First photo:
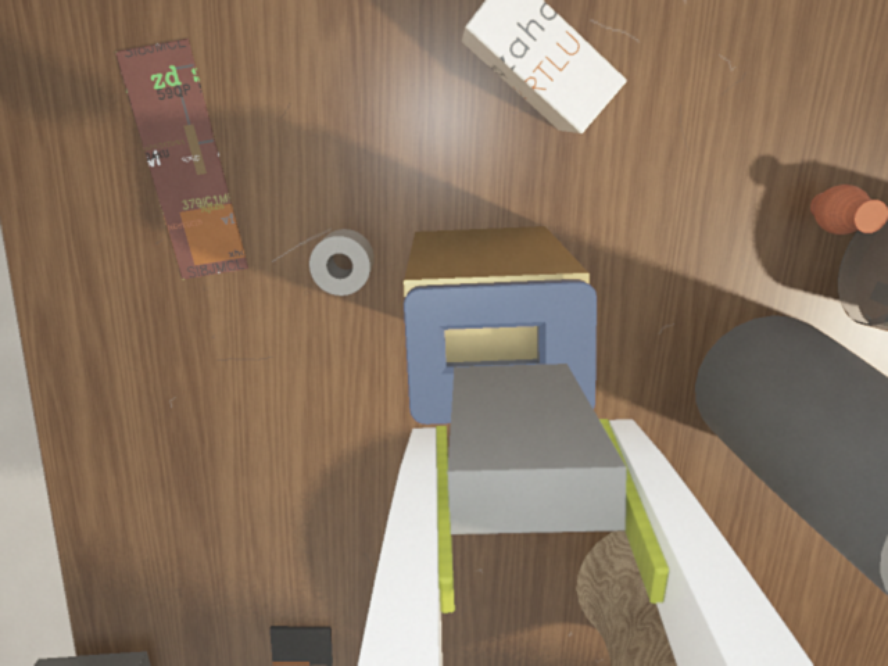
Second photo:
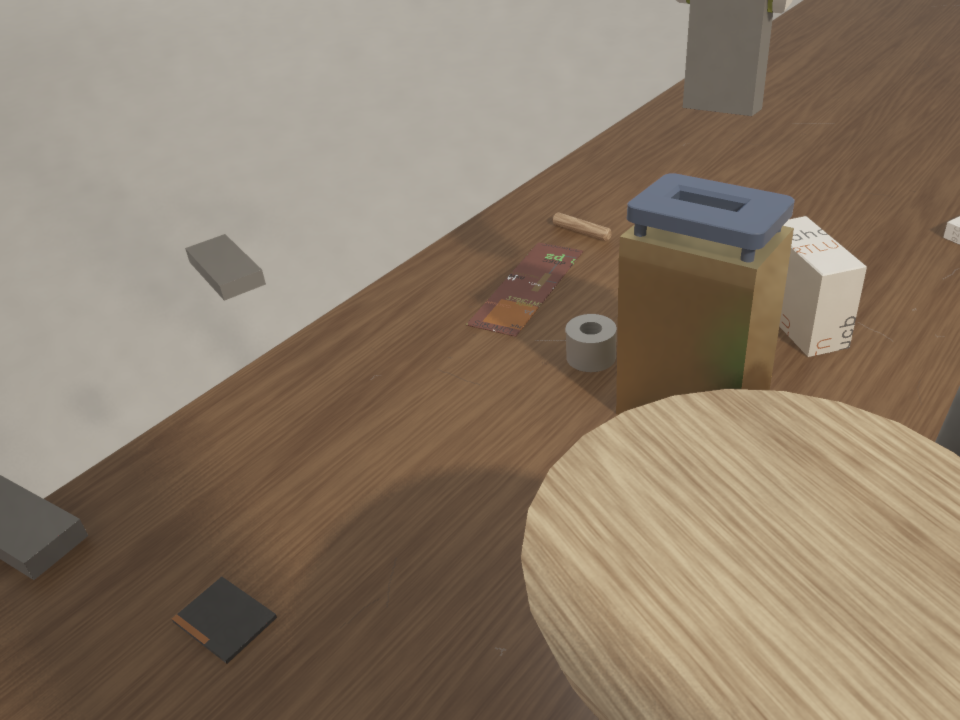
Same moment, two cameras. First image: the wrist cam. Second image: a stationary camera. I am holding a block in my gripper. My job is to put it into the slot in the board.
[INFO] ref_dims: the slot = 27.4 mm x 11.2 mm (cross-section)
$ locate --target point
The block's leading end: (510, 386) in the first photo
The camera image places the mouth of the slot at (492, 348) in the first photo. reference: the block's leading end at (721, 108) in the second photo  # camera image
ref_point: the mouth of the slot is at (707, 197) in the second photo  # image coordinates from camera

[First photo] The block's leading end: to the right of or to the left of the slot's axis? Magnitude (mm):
1.7 mm right
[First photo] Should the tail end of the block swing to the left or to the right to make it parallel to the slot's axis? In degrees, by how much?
1.4° right
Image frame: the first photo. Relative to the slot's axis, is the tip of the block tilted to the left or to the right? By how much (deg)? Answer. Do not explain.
1.4° right
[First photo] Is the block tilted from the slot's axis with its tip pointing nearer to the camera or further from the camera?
Further
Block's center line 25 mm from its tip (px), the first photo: (519, 422)
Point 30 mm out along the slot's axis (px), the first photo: (501, 379)
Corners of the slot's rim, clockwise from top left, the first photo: (444, 331), (539, 327), (540, 364), (446, 368)
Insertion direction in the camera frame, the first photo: [0.00, -0.23, 0.97]
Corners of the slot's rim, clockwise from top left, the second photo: (668, 195), (680, 186), (746, 199), (735, 209)
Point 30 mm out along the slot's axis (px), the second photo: (715, 122)
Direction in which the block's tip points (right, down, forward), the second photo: [0.05, 0.86, 0.52]
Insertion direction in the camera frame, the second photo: [0.03, 0.84, 0.55]
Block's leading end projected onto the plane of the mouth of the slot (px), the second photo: (711, 198)
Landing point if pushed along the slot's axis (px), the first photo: (498, 347)
